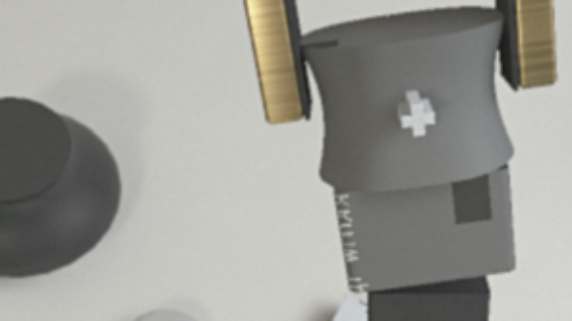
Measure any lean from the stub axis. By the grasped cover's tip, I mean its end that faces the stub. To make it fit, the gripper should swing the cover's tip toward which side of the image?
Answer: Left
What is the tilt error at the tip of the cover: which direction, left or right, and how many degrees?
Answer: Right, 8°
